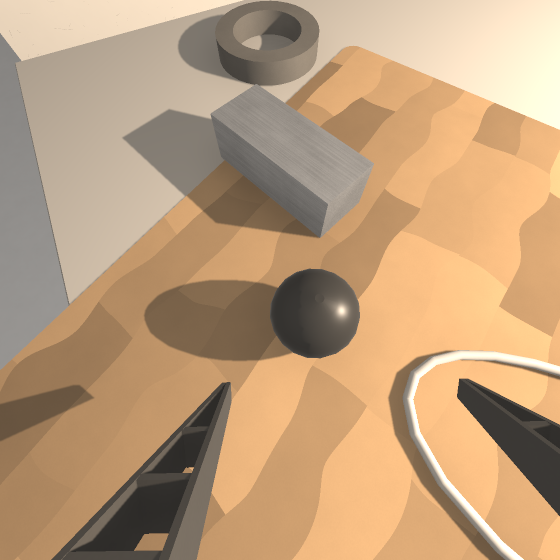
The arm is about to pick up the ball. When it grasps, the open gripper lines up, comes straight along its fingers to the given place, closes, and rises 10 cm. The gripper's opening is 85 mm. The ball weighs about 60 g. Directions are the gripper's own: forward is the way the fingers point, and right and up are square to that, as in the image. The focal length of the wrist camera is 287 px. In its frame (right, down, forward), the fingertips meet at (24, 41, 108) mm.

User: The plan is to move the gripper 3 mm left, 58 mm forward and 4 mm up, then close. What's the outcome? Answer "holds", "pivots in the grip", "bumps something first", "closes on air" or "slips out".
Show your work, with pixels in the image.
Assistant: Open fingertips: (241, 325) and (390, 322)
Their height above the table: 50 mm
Way in: clear.
The fingers overlap it by 4 mm from their tips.
They meet a corner or a slope.
That's too steep for friction to hold.
Answer: slips out

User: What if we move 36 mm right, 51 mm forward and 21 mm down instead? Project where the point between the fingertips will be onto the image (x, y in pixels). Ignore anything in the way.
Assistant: (387, 369)

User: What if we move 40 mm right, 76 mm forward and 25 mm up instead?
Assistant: (384, 279)

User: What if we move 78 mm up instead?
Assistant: (352, 168)

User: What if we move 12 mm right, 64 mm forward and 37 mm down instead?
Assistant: (338, 382)

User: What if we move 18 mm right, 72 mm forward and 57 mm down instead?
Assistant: (344, 402)

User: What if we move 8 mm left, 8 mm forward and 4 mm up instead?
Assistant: (319, 369)

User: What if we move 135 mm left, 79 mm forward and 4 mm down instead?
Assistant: (108, 326)

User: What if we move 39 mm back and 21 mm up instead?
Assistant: (385, 406)
